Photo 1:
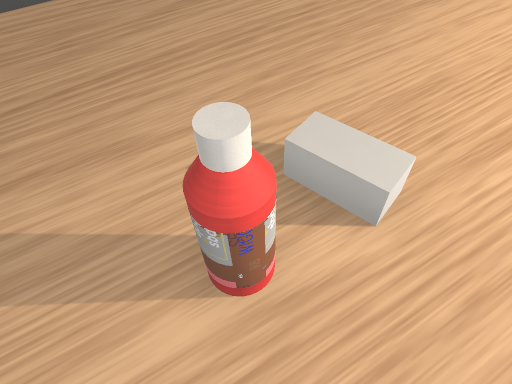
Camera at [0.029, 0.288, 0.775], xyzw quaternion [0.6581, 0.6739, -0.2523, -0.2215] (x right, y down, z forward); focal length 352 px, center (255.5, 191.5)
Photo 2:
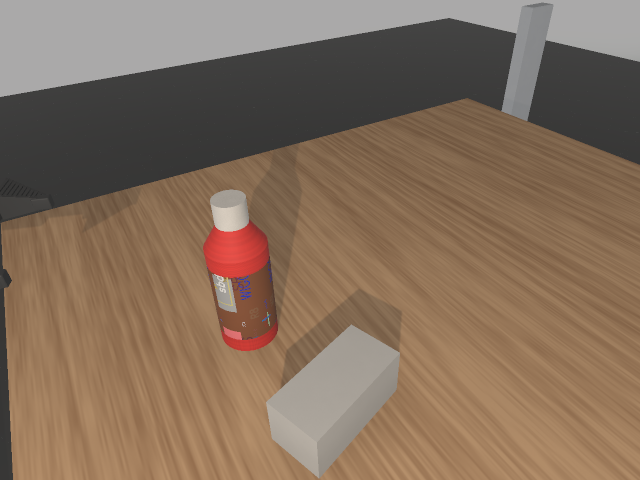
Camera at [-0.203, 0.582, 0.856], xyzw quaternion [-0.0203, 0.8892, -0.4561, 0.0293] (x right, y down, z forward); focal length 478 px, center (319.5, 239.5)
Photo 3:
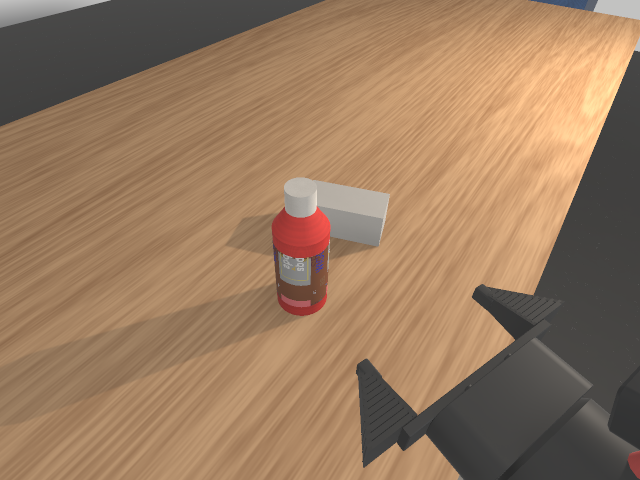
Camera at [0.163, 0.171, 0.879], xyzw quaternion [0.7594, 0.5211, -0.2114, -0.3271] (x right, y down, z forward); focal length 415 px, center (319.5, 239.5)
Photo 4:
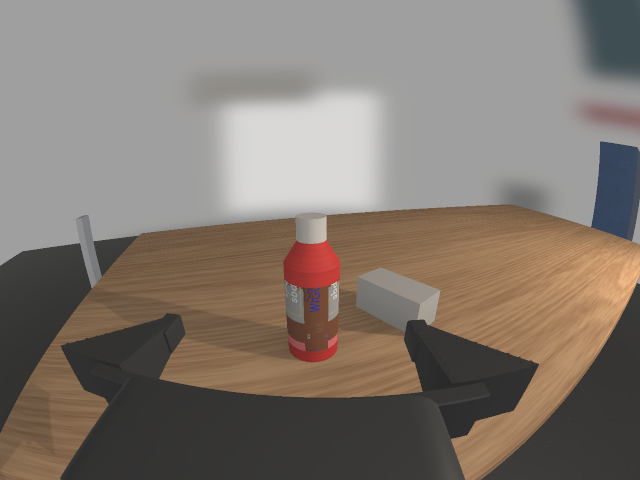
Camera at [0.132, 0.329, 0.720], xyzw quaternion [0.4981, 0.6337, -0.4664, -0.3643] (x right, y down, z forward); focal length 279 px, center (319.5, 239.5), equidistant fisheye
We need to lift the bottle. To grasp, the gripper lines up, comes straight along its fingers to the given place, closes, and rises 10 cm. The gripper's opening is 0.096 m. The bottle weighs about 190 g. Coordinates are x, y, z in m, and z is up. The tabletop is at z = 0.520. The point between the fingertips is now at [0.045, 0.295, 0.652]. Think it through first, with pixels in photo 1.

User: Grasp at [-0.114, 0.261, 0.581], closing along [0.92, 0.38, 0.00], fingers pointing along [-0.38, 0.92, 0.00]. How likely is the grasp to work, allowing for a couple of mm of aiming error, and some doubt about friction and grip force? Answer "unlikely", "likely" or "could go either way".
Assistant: Open fingertips: [213, 161] and [257, 267]
Their height above the table: 0.061 m
Way in: clear.
The fingers overlap it by 0.029 m from their tips.
Width at the pads: 0.053 m
Once gripped, the pads press on it head-on.
Weight: about 190 g
Center of mass: [235, 220]
The pads can hold that.
Answer: likely
